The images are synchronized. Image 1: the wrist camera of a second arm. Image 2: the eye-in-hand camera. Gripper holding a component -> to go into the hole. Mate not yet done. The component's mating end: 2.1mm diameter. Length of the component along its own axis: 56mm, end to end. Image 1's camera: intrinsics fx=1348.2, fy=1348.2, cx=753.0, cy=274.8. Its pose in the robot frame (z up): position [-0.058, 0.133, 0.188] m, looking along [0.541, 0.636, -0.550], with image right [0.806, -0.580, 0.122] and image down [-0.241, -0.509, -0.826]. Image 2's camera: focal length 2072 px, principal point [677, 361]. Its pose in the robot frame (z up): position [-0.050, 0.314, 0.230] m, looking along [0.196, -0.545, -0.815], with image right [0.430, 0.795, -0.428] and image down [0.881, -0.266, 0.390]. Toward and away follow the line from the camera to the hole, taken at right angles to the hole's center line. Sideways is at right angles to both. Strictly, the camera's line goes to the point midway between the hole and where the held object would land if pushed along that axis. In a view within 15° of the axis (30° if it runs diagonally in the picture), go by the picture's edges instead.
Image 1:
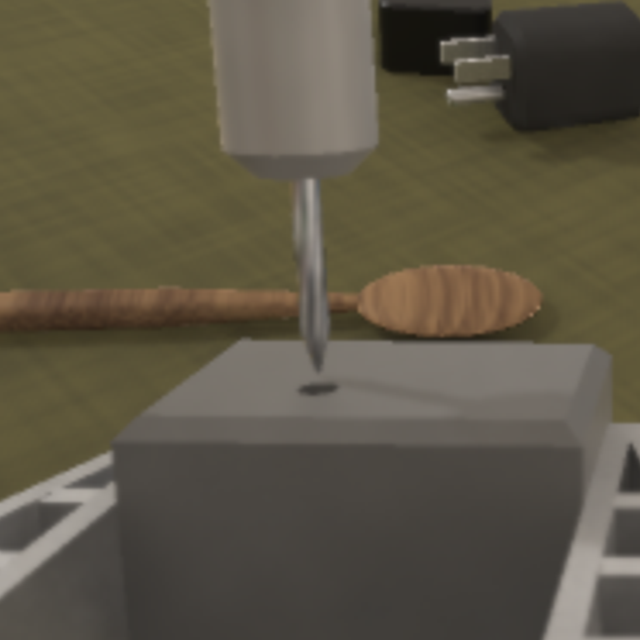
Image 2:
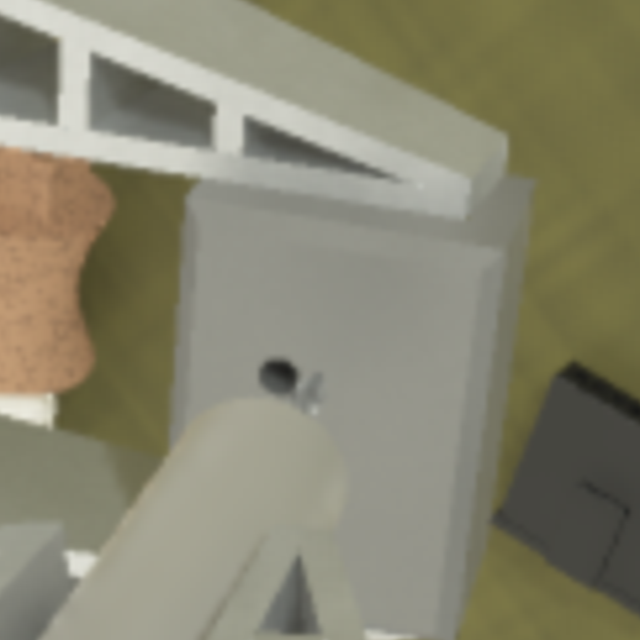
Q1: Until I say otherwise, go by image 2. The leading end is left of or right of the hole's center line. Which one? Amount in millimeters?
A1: Right, 2 mm

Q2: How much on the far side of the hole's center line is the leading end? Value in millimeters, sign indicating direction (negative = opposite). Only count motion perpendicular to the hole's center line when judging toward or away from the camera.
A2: -2

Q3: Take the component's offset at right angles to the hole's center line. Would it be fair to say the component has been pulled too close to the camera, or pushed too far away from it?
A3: pulled

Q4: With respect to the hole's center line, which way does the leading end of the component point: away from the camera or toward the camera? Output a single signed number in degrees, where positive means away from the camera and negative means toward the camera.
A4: +1.1
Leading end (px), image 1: [318, 372]
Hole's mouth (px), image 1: [318, 388]
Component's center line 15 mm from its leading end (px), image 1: [303, 177]
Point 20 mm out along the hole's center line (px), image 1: [302, 118]
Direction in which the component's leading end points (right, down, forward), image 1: [0.00, 0.98, 0.21]
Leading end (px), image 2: [320, 375]
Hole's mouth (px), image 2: [279, 377]
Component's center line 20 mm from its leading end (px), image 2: [250, 495]
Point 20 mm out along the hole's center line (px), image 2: [200, 502]
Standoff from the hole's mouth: 0 mm
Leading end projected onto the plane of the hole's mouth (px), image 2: [321, 373]
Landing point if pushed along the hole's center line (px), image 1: [318, 376]
